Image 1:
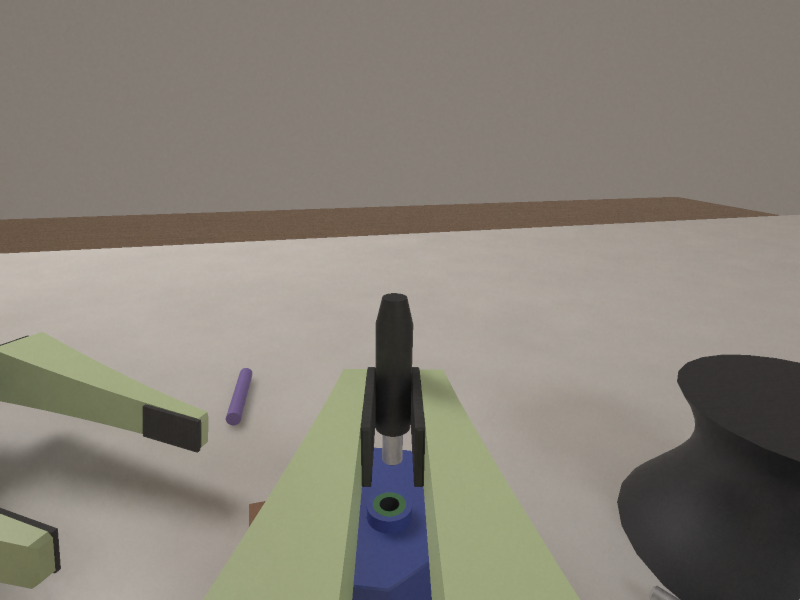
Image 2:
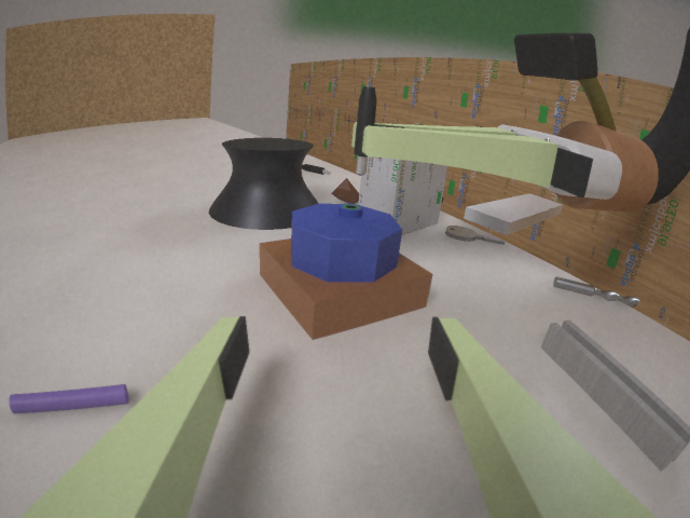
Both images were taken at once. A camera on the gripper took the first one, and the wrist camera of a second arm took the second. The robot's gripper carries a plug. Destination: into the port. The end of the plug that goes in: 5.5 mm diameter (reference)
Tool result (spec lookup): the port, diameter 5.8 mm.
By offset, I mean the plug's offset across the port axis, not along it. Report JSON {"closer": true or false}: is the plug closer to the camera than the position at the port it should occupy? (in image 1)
{"closer": true}
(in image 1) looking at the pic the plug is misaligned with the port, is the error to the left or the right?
to the right
